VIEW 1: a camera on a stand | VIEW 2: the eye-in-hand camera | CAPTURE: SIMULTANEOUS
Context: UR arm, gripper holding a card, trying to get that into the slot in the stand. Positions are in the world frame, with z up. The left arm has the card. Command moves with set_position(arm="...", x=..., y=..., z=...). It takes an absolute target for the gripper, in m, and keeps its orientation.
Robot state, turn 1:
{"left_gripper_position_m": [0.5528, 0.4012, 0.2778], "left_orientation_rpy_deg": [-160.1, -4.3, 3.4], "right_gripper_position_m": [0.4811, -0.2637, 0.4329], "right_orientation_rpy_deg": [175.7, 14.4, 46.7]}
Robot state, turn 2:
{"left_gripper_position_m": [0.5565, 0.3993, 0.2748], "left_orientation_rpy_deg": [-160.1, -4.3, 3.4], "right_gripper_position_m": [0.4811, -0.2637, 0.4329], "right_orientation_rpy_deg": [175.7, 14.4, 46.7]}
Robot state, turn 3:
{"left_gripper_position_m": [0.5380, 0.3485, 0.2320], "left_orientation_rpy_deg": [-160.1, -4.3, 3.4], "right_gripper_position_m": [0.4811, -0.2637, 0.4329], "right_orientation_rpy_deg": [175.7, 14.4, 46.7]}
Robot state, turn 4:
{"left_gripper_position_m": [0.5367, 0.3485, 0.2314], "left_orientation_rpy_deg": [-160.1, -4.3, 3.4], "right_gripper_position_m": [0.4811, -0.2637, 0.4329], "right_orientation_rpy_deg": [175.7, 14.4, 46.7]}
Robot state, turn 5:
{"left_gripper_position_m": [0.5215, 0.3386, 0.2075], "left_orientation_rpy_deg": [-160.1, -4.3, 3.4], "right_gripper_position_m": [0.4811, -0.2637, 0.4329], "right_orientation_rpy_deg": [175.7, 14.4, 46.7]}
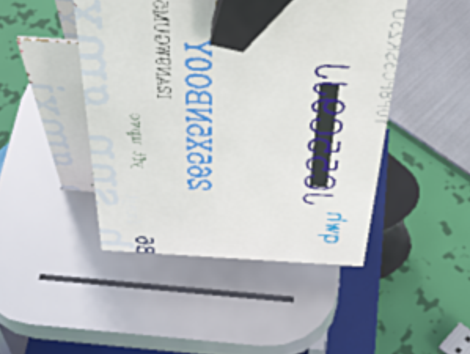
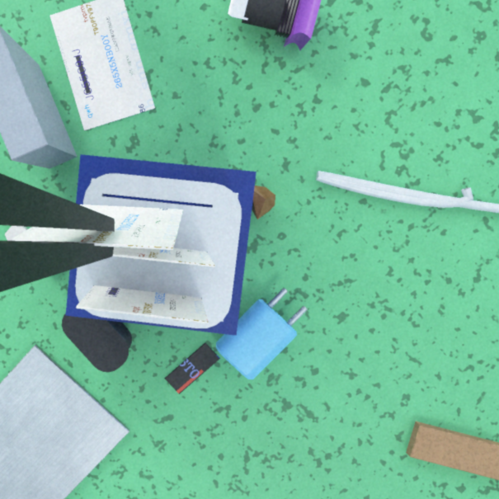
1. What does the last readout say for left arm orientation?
[-160.1, -4.3, 3.4]
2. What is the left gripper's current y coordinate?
0.3386
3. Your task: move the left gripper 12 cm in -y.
set_position(arm="left", x=0.5215, y=0.2186, z=0.2075)
